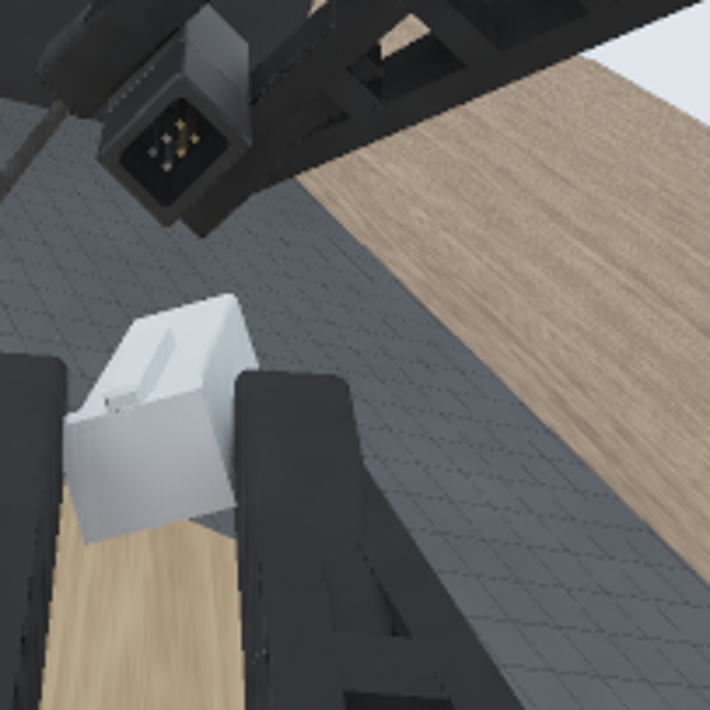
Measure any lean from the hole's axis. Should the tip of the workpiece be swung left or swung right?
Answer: It should be swung left.
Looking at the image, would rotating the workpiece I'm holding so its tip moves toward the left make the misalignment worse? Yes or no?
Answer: No
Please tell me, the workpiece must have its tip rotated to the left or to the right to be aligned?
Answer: To the left.
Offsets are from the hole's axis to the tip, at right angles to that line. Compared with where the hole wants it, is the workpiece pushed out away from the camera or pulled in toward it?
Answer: Pushed out
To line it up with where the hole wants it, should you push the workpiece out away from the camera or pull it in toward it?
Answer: Pull in
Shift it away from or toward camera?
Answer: Toward
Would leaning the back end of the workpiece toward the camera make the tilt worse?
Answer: Yes
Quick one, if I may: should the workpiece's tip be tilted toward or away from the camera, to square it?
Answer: Toward
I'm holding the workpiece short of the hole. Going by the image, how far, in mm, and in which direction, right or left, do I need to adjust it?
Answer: 3.2 mm, left
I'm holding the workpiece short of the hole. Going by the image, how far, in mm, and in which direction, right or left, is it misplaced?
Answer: 3.2 mm, right
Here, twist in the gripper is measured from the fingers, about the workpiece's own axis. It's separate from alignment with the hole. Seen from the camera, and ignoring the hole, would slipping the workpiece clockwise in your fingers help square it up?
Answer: Yes
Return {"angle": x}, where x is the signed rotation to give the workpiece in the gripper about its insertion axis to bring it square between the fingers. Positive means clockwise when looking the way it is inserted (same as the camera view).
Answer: {"angle": 21}
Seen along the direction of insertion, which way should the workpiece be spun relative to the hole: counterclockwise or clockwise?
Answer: It should be spun counterclockwise.
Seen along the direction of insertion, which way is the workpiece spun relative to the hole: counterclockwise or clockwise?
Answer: It's spun clockwise.
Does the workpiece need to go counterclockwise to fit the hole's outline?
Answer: Yes
